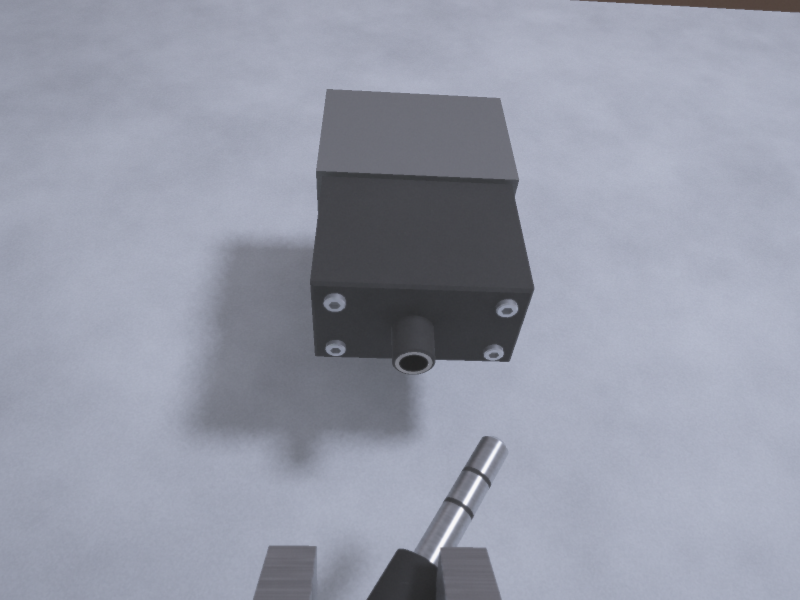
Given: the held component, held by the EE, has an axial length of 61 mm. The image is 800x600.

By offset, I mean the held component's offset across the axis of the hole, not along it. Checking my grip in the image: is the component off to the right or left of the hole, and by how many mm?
Right, 17 mm
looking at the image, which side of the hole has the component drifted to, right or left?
right
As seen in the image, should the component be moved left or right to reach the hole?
Left
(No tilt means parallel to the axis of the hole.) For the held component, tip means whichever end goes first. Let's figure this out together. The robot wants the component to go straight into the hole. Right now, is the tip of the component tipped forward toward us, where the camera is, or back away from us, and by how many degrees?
Back away from us, 4 degrees.
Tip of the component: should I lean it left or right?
Left.
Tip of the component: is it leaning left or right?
Right.
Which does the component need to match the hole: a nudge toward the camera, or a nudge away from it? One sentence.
It needs a nudge toward the camera.
